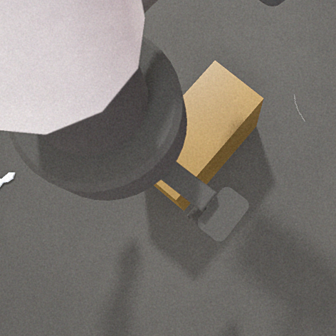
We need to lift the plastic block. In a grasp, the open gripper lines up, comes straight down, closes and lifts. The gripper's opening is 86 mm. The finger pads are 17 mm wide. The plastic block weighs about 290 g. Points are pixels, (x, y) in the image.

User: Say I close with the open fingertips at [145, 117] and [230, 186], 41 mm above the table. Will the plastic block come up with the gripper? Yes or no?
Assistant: Yes
